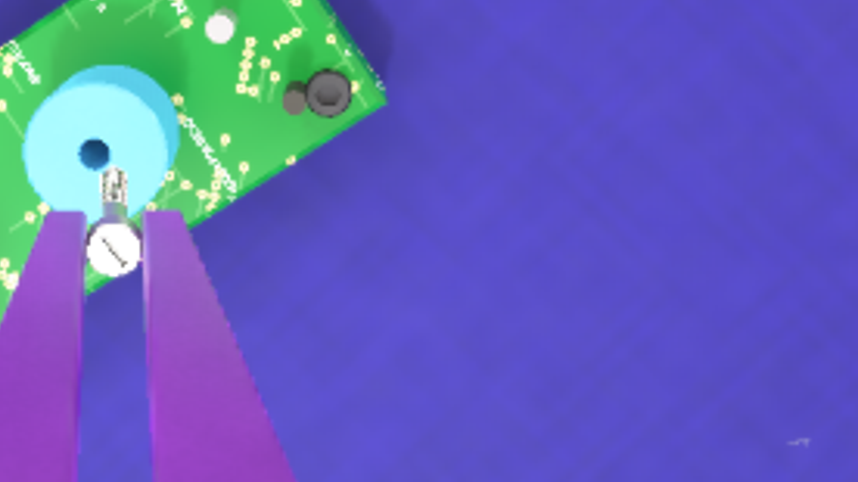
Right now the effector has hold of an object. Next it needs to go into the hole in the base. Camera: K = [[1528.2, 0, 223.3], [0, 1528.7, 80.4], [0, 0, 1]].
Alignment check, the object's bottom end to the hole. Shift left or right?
left
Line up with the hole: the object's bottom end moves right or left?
left
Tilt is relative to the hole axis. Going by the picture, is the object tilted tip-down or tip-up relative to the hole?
tip-up
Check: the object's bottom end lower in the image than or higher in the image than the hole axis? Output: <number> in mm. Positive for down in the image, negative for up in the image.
-0.6
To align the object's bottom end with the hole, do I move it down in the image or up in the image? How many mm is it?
down, 0.6 mm
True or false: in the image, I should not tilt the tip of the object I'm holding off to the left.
True
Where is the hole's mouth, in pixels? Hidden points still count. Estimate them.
(94, 154)
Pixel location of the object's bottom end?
(113, 178)
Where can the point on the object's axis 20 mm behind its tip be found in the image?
(114, 245)
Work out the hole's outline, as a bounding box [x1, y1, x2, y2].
[78, 138, 110, 170]
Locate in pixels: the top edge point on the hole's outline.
(94, 138)
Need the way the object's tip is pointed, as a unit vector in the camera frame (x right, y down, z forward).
[-0.07, -0.28, 0.96]
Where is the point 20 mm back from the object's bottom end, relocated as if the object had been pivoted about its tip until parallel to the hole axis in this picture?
(83, 223)
